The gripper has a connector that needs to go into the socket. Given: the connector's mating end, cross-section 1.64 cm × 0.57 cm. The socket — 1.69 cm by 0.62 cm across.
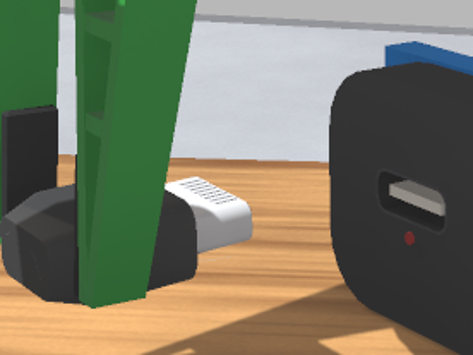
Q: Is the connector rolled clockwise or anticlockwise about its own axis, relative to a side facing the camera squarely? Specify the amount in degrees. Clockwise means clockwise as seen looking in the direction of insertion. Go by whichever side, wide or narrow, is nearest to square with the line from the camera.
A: 23.2 deg clockwise
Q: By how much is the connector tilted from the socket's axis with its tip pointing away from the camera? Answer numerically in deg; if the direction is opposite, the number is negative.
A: -0.6
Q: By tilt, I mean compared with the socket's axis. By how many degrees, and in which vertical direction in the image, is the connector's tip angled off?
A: 2.4° up
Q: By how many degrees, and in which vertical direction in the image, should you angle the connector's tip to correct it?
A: 2.4° down
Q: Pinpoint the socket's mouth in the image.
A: (410, 200)
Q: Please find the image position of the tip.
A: (222, 207)
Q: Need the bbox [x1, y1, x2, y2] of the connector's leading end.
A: [192, 173, 253, 243]
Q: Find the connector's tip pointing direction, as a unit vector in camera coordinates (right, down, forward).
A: [0.80, -0.13, 0.58]
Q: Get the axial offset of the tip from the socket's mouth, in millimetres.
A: 32
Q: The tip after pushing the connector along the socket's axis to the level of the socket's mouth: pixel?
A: (401, 170)
